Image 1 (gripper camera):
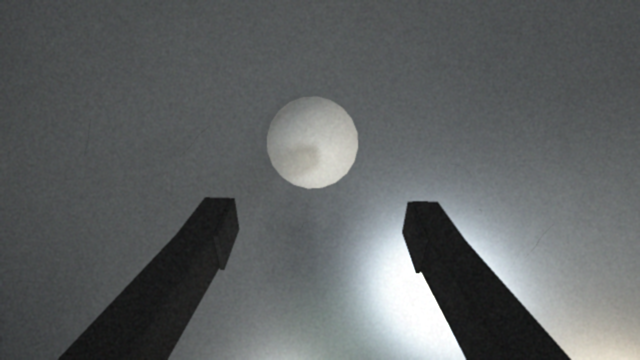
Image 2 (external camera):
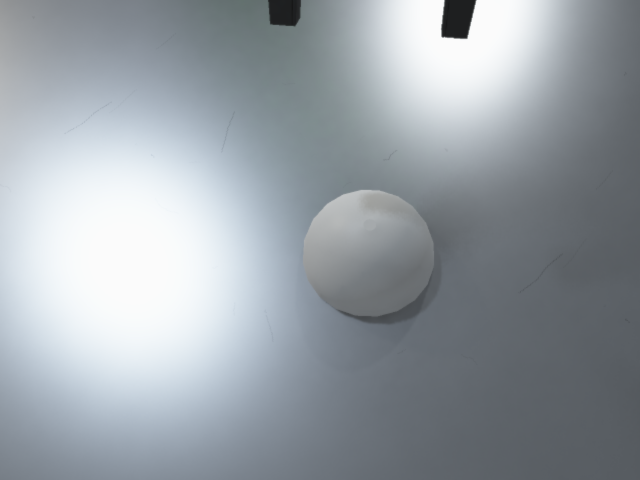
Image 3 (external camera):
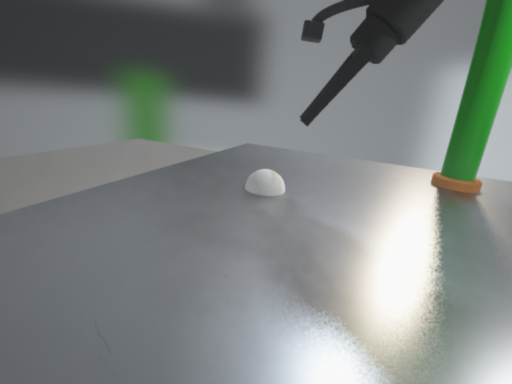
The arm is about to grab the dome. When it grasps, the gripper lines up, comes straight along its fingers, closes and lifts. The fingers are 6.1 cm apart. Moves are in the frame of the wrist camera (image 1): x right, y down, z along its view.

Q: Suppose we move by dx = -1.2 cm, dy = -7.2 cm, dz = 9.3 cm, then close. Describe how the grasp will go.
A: The fingers miss it, and close on air.
